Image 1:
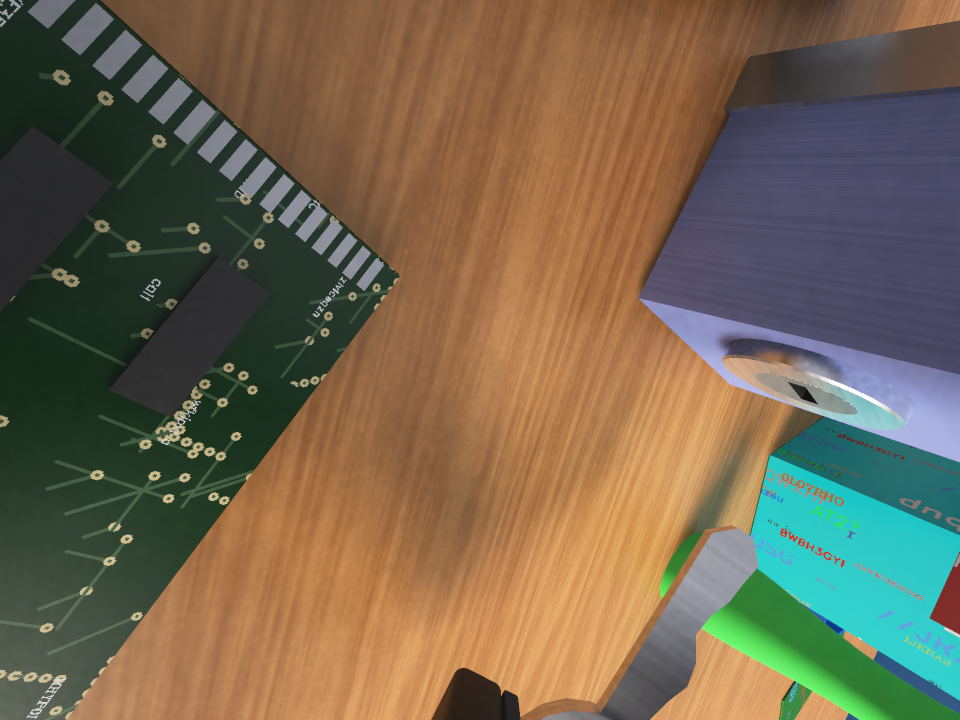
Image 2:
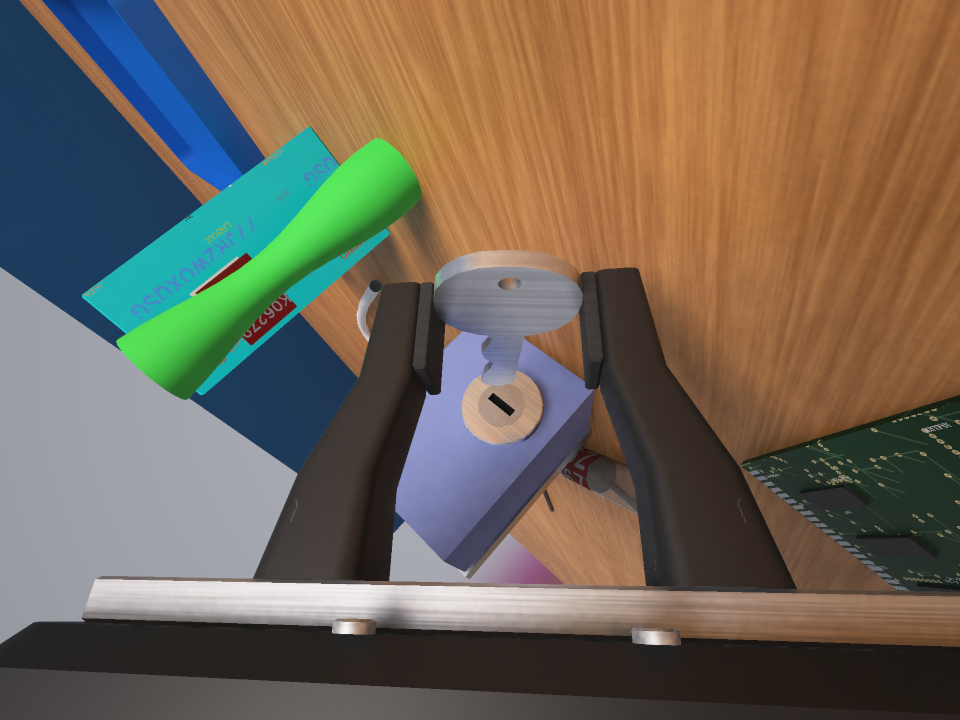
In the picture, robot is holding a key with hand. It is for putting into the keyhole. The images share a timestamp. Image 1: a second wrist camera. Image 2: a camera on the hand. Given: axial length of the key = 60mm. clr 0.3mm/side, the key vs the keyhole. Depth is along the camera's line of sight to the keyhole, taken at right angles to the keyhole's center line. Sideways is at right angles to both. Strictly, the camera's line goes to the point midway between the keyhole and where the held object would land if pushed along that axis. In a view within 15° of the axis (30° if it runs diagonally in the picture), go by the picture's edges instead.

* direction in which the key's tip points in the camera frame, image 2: [-0.01, 0.36, 0.93]
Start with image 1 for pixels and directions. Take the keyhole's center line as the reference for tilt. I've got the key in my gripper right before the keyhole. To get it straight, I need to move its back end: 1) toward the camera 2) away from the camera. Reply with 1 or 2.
2
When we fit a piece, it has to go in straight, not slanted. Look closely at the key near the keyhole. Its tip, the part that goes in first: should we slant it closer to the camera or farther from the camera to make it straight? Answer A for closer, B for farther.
A
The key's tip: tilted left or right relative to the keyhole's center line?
right
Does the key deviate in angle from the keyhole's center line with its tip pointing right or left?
right
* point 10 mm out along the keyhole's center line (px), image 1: (776, 448)
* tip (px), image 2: (496, 382)
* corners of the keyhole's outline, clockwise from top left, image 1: (787, 381), (805, 386), (818, 404), (801, 398)
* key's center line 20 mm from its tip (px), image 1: (673, 644)
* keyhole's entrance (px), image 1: (803, 393)
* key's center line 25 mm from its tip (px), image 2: (500, 345)
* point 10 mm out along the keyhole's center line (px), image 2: (498, 391)
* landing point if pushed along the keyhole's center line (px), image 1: (812, 391)
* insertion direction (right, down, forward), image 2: [0.14, 0.46, 0.88]
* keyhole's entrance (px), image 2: (501, 404)
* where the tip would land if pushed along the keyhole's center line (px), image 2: (504, 414)
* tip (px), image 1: (742, 531)
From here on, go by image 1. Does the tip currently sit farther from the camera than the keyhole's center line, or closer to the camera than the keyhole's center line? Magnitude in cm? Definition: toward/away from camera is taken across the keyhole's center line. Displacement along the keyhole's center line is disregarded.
0.4 cm closer
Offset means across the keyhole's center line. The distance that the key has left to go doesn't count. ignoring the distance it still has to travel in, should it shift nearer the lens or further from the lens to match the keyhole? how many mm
further from the lens, 4 mm
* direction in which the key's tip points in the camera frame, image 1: [0.58, -0.81, 0.12]
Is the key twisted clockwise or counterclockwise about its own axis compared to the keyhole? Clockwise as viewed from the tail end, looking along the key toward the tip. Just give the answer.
counterclockwise
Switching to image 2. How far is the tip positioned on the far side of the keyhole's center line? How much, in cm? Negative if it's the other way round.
-0.4
